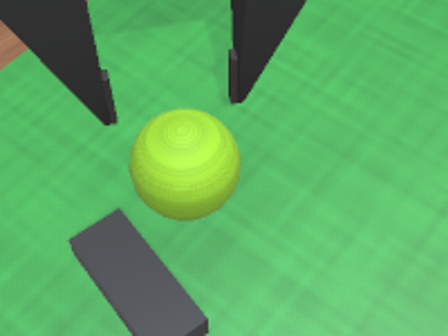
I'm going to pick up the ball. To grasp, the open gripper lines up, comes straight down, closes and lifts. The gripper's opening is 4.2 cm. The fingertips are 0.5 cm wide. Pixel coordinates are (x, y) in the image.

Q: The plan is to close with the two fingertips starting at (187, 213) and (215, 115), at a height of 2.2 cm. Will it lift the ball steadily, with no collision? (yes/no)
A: yes
